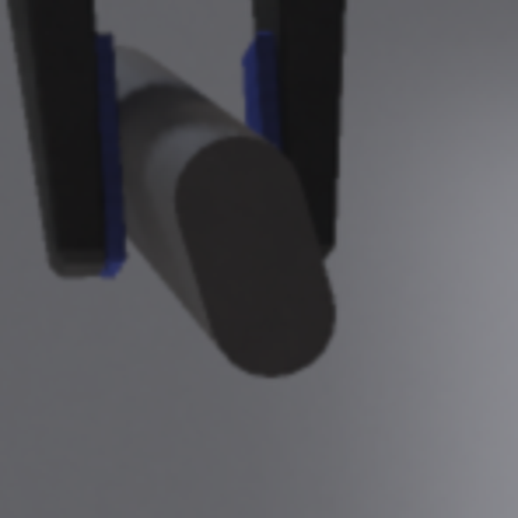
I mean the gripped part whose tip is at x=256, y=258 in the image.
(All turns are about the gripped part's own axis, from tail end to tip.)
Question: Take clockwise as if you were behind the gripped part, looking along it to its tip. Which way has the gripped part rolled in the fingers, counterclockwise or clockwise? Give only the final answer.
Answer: Clockwise
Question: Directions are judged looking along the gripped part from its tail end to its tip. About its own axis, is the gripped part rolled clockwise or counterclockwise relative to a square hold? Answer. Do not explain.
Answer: Clockwise
